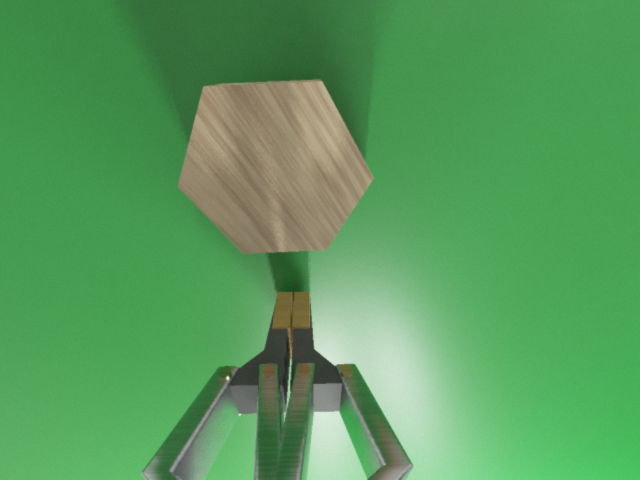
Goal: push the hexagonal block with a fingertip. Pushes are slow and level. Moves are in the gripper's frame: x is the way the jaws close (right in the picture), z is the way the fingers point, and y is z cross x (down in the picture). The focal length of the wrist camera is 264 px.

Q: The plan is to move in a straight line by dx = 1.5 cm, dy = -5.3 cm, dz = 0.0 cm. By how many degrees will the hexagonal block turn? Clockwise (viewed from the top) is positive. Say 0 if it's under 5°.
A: -19

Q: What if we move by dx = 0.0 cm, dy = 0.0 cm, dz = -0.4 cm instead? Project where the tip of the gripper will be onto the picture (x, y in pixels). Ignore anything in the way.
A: [294, 313]
